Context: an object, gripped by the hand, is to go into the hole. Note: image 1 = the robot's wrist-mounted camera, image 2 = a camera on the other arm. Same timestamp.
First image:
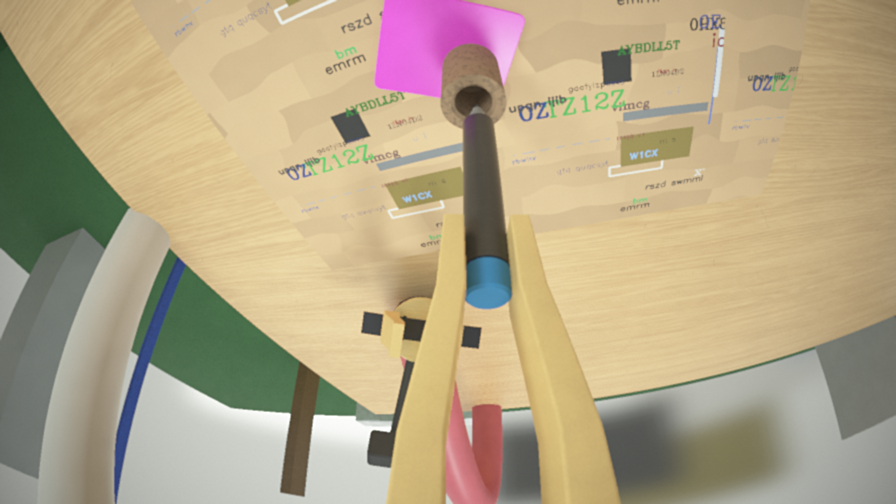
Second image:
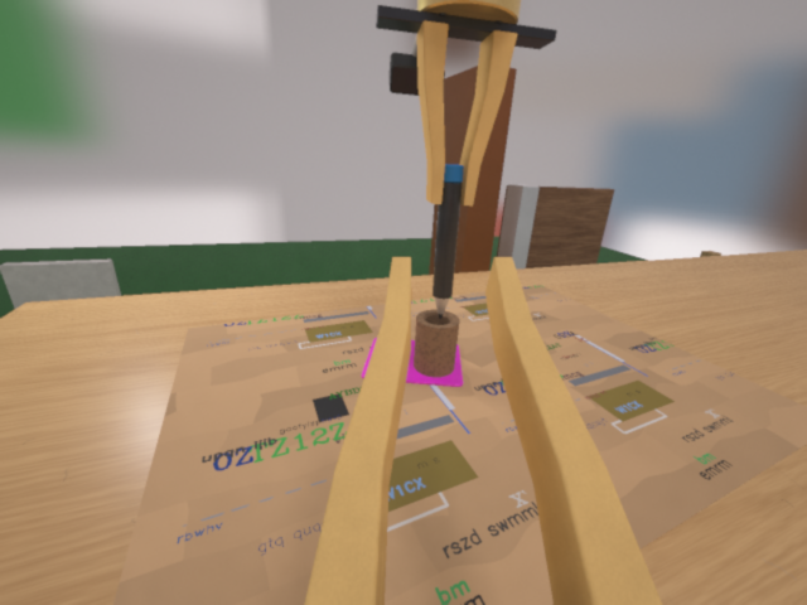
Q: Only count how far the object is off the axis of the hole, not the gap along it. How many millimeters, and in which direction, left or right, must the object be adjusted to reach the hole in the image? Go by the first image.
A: 2 mm, left
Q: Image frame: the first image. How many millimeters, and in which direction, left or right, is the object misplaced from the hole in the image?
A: 2 mm, right
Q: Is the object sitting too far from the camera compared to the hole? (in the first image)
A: Yes
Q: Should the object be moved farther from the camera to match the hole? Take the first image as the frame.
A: No
